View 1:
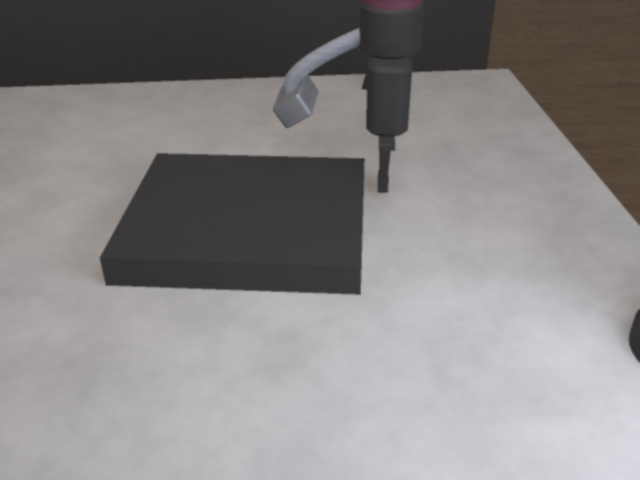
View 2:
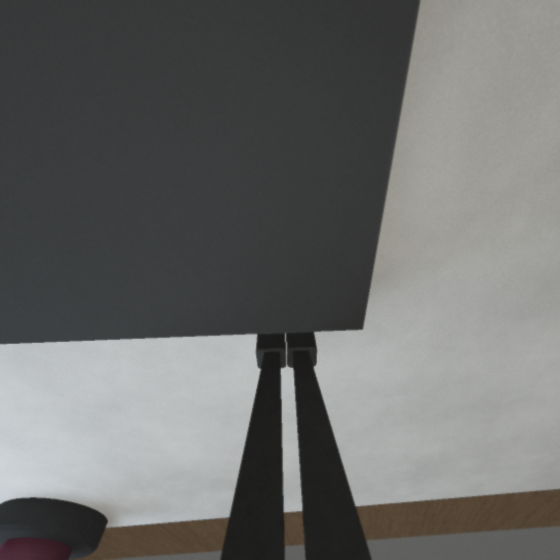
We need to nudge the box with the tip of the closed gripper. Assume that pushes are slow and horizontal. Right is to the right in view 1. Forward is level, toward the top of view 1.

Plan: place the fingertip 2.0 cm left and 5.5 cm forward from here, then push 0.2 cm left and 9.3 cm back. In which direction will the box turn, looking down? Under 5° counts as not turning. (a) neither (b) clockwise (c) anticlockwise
b
